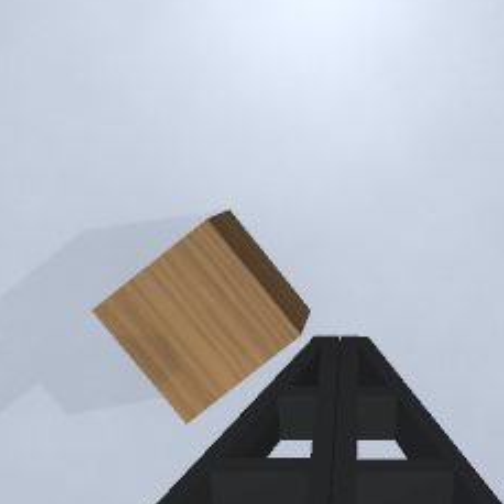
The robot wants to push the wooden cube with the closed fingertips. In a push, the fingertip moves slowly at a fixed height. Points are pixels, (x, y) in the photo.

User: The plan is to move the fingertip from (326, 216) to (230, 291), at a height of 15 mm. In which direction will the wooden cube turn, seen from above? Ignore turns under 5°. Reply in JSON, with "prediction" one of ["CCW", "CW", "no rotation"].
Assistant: {"prediction": "no rotation"}
